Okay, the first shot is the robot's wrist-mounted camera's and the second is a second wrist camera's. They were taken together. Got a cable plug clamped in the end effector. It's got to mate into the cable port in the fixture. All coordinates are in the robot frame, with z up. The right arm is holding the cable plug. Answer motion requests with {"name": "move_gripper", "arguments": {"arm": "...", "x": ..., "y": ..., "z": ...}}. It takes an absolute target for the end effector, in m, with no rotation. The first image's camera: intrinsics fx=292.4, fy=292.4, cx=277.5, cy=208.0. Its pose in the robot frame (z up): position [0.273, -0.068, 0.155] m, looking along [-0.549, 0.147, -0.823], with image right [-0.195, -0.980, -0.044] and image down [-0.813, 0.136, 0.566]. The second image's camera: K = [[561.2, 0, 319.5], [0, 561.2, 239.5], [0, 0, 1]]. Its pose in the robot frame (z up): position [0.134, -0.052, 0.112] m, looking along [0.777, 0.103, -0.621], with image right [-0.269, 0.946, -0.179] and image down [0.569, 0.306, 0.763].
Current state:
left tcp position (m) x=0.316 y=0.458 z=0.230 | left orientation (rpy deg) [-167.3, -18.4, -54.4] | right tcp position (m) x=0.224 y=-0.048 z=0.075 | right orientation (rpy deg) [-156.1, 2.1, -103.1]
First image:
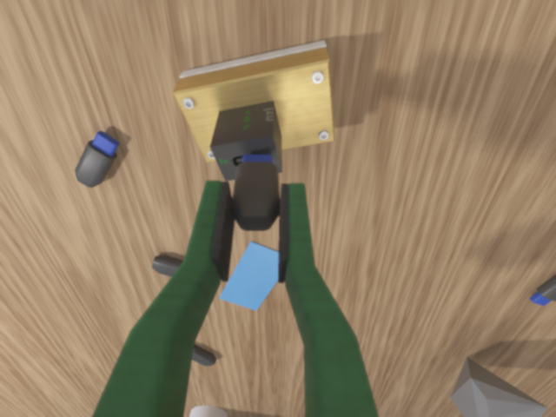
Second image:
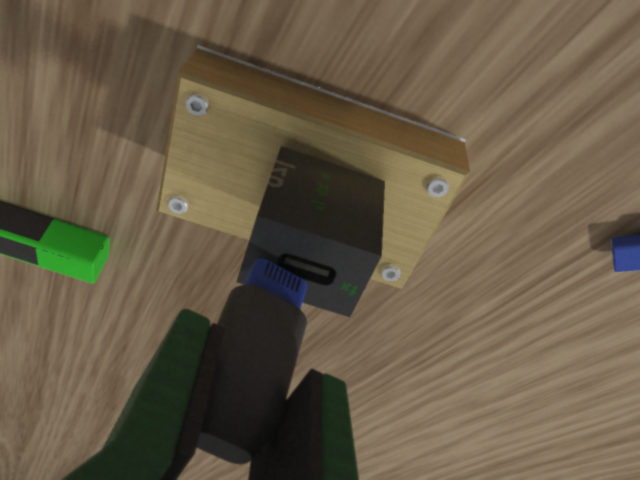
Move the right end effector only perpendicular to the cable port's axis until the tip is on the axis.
{"name": "move_gripper", "arguments": {"arm": "right", "x": 0.223, "y": -0.043, "z": 0.075}}
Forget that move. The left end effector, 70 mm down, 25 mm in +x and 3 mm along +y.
{"name": "move_gripper", "arguments": {"arm": "left", "x": 0.341, "y": 0.461, "z": 0.160}}
